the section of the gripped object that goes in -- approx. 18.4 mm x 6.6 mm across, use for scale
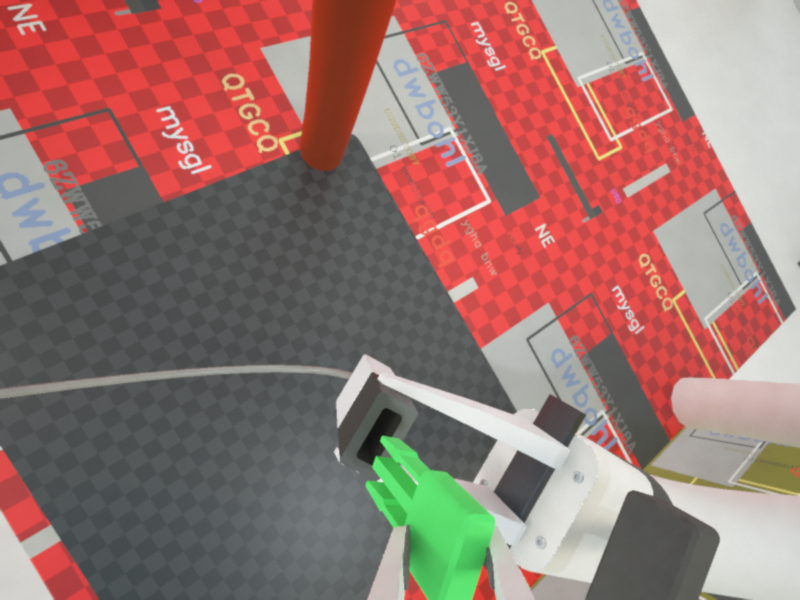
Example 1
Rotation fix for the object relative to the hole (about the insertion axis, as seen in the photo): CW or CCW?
CW
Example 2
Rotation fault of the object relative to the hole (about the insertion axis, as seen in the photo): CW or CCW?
CCW
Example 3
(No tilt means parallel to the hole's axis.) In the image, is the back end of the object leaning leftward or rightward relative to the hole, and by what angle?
Rightward, 14.4°
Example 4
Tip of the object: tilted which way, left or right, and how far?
14.4° to the left
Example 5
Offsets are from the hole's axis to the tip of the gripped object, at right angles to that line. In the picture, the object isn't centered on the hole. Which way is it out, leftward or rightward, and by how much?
Leftward, 1.3 mm
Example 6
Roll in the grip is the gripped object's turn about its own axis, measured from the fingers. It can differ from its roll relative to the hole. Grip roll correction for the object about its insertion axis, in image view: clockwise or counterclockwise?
counterclockwise
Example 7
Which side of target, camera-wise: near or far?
Far.
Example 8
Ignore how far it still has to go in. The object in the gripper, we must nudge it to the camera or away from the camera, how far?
To the camera, 4.6 mm.
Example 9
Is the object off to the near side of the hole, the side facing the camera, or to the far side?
far
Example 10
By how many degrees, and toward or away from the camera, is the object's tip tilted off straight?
7.5 degrees, toward the camera.
